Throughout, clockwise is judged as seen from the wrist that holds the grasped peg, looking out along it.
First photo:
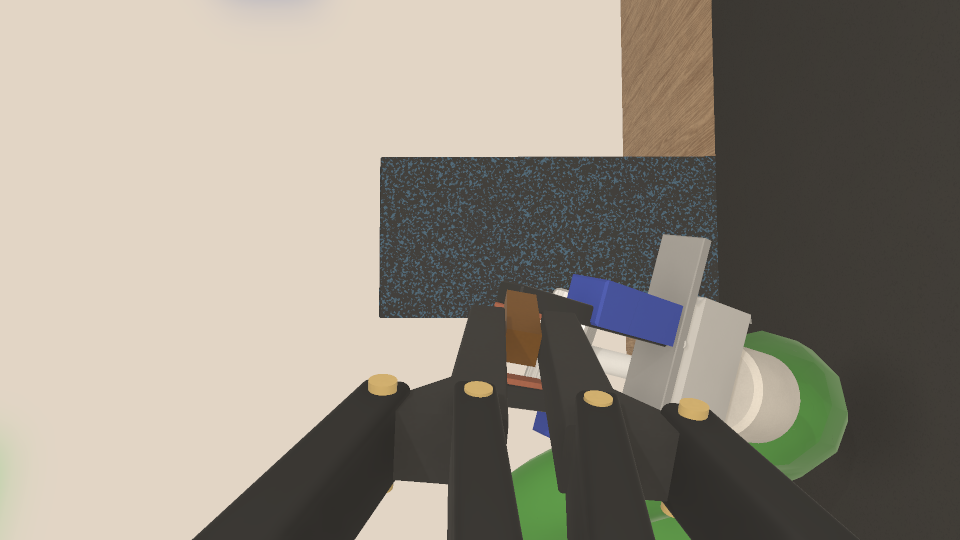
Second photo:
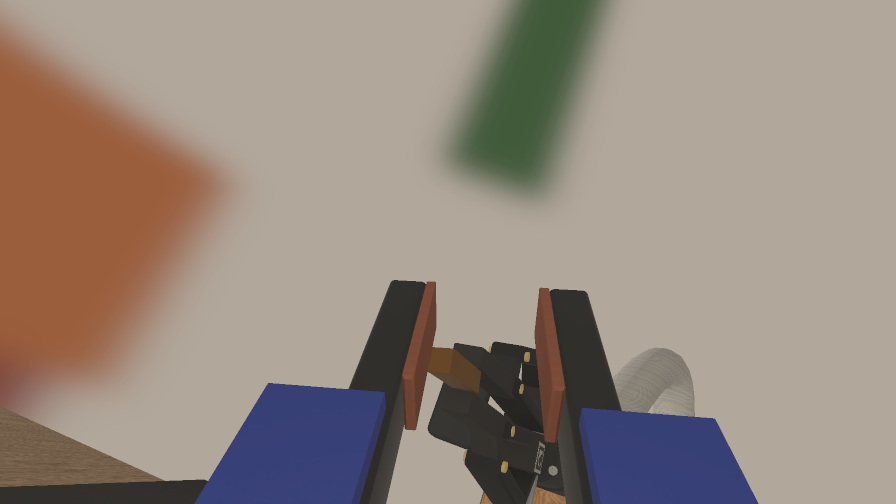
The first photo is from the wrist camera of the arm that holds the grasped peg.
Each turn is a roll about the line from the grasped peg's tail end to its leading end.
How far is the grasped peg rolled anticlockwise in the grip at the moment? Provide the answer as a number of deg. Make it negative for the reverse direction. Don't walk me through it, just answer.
-5.7
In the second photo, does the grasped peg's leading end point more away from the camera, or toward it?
Toward
